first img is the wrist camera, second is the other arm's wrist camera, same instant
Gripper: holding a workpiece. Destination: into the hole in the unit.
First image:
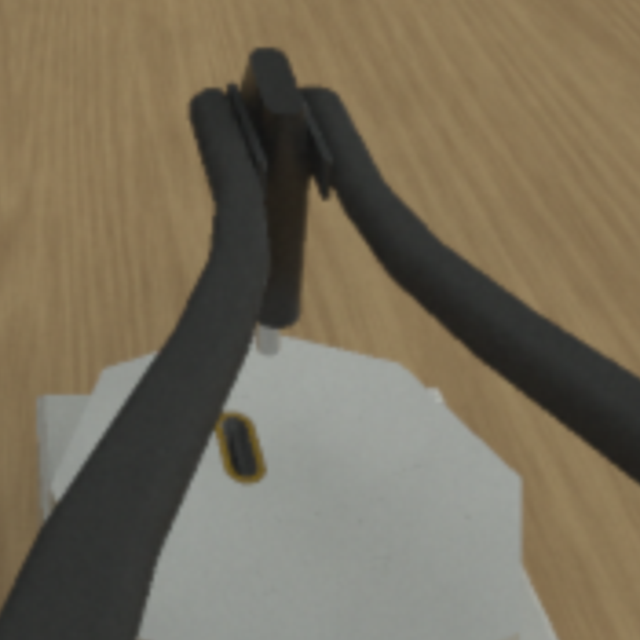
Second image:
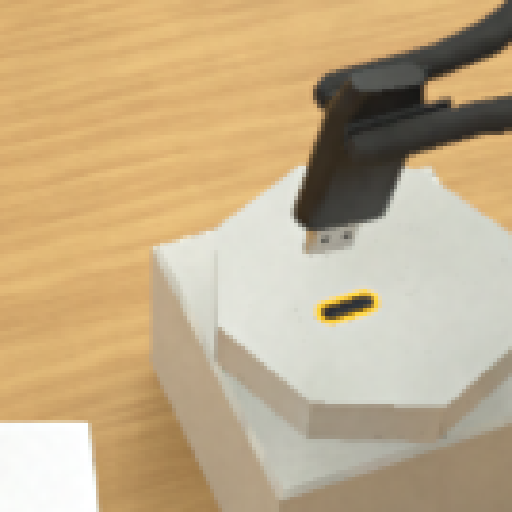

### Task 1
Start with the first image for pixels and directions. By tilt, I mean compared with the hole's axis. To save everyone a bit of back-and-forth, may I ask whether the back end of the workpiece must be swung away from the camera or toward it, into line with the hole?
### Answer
Away
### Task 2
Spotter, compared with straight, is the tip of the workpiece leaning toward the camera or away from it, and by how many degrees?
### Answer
Away from the camera, 9.0°
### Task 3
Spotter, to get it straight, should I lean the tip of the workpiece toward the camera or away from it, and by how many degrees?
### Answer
Toward the camera, 9.0°
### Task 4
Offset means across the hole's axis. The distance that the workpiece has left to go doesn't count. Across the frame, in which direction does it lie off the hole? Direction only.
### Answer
right
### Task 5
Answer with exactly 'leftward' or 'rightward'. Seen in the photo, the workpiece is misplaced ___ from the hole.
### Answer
rightward
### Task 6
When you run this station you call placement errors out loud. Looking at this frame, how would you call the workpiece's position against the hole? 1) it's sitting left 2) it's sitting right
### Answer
2
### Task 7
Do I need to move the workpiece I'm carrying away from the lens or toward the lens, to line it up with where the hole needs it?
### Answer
I need to move it toward the lens.
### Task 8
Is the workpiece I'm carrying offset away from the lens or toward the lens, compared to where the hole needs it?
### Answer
It's offset away from the lens.
